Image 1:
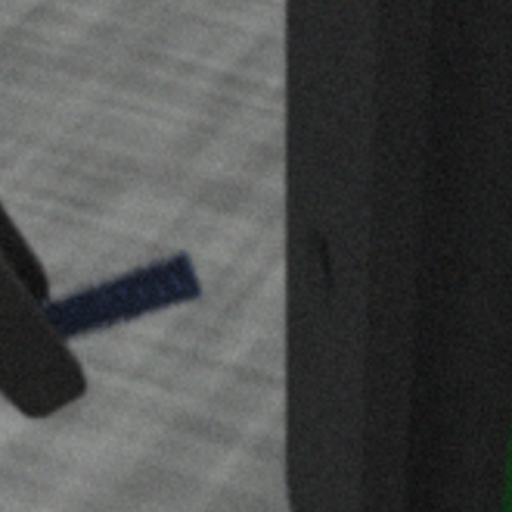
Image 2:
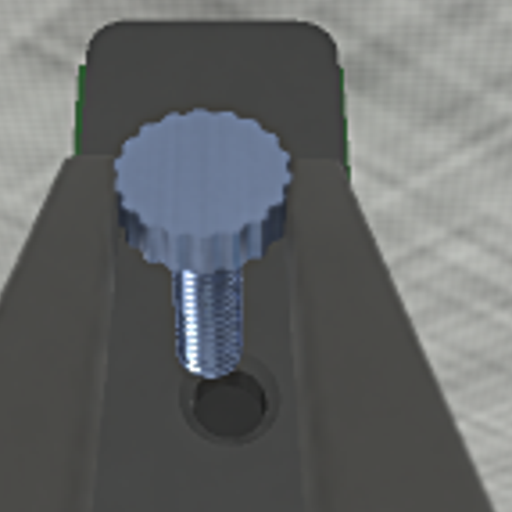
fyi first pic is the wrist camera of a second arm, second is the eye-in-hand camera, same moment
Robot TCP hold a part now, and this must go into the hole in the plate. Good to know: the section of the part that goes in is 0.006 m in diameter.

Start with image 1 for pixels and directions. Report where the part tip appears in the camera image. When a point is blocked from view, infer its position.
[193, 273]

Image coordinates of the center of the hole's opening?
[319, 265]

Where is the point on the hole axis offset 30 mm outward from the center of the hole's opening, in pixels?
[59, 302]

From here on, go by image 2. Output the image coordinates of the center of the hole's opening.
[229, 397]

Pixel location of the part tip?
[210, 352]

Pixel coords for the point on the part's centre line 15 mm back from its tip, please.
[204, 239]

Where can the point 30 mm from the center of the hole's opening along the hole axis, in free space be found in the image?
[237, 242]

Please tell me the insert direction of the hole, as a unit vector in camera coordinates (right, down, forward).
[0.01, 0.63, 0.78]

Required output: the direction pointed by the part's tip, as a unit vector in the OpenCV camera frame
[0.05, 0.77, 0.63]

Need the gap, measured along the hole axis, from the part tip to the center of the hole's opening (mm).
15

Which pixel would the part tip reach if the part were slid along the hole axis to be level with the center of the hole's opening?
[208, 423]

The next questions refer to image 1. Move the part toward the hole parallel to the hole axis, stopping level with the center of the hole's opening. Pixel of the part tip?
[325, 254]

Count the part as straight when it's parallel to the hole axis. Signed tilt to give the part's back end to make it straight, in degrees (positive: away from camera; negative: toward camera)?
-5°

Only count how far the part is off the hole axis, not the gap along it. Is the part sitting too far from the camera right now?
No

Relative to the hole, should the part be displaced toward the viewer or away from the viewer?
Away from the viewer

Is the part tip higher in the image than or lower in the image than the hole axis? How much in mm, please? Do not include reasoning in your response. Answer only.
1 mm higher

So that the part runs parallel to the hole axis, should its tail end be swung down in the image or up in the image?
Up

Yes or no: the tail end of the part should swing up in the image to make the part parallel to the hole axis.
Yes

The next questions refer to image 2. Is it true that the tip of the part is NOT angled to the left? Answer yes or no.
yes
